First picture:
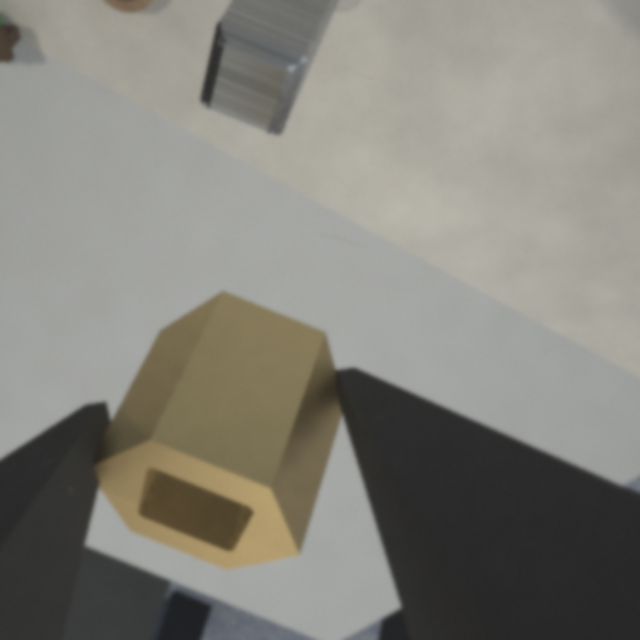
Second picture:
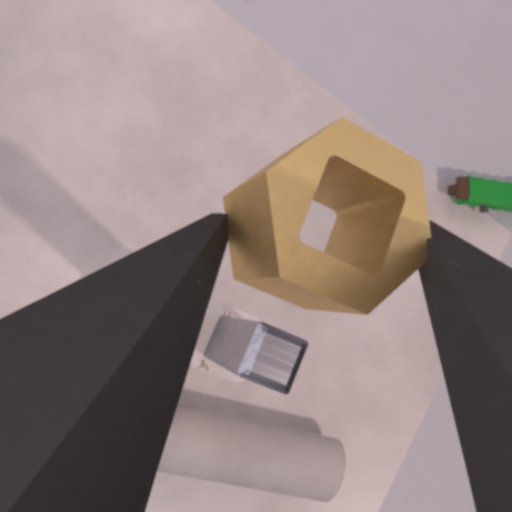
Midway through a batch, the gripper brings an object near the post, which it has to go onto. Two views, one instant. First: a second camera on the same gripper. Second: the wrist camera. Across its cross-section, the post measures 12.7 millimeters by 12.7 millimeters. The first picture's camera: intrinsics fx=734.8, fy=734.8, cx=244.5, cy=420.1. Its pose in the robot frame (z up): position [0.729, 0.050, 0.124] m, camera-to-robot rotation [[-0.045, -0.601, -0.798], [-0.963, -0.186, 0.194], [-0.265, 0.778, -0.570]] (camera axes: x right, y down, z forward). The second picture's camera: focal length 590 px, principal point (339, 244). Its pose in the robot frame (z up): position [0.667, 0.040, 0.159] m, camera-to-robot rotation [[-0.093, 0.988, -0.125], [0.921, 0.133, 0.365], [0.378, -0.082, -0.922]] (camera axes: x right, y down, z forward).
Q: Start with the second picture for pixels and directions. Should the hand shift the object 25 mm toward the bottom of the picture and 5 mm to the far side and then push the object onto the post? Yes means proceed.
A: No. Tilt the object's rear end 2 deg to the near side, pivoting on its leading end. Then make that move, and push it straight on.
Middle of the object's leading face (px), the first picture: (253, 365)
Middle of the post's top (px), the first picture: (247, 89)
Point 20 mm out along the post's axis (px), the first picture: (203, 176)
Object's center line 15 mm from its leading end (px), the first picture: (218, 451)
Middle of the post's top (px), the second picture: (276, 359)
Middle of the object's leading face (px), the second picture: (294, 230)
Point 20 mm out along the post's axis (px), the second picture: (306, 369)
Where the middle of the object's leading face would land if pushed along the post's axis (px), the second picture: (256, 243)
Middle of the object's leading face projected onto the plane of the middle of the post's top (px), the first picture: (297, 240)
